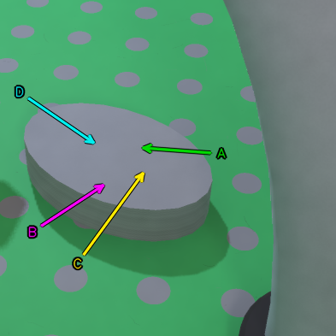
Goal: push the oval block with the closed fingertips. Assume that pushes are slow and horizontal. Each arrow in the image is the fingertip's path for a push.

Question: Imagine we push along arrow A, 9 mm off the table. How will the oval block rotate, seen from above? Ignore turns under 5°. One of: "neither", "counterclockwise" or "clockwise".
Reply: counterclockwise
